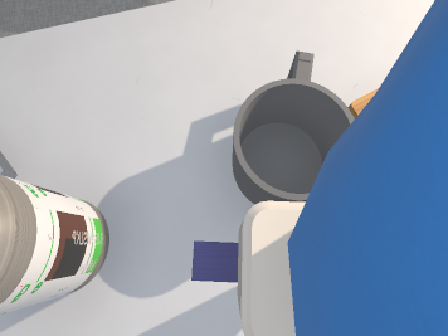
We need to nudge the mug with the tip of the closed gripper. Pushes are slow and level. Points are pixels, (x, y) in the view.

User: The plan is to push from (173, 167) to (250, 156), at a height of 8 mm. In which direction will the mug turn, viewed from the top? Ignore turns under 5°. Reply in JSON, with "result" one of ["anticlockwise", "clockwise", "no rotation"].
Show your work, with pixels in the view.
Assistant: In the view, it goes mostly right.
The center of mass is at (286, 145). Projected to the push's height, it's at (281, 153).
The push's line passes through the center of mass.
Pushing right, through the center of mass, slides it with almost no turn.
Answer: {"result": "no rotation"}
